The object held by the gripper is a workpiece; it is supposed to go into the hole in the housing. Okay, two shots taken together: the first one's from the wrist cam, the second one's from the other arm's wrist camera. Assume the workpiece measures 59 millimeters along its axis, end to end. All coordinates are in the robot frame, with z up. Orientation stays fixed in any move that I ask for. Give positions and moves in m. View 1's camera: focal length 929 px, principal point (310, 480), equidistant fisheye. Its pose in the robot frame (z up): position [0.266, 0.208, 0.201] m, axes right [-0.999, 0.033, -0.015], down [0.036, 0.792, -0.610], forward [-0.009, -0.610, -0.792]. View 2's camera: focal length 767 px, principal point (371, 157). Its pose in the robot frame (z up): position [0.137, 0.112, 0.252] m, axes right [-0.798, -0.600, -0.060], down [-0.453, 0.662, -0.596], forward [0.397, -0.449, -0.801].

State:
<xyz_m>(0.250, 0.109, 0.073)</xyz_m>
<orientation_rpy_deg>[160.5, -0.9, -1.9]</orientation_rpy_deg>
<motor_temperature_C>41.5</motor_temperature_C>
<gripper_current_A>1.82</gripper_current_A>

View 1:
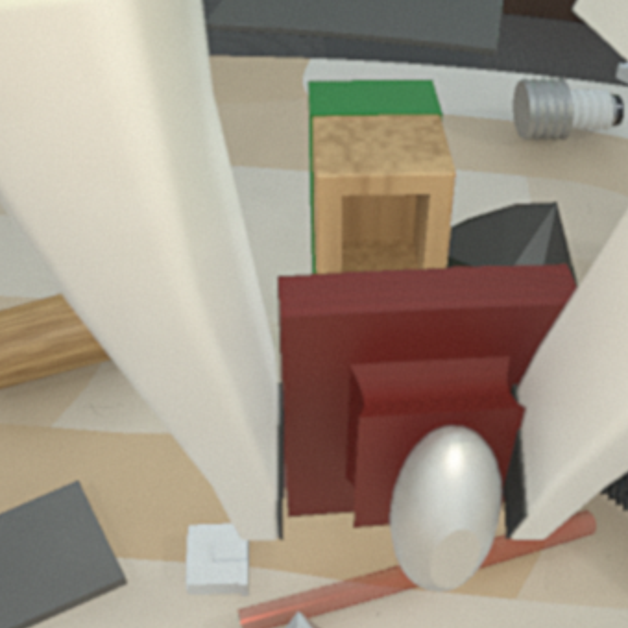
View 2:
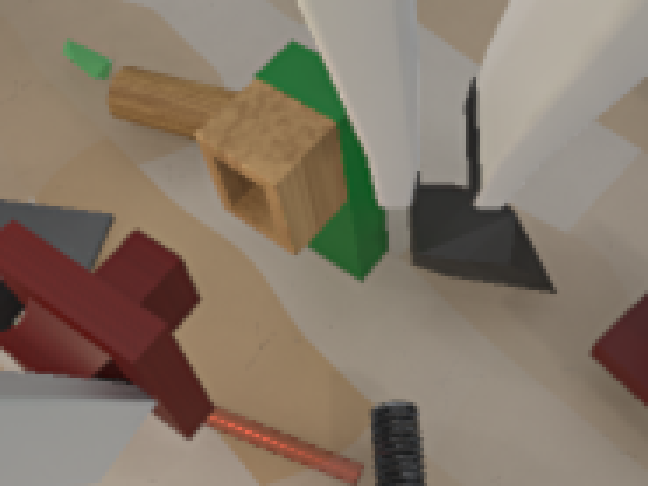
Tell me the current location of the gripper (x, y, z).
(0.250, 0.109, 0.073)
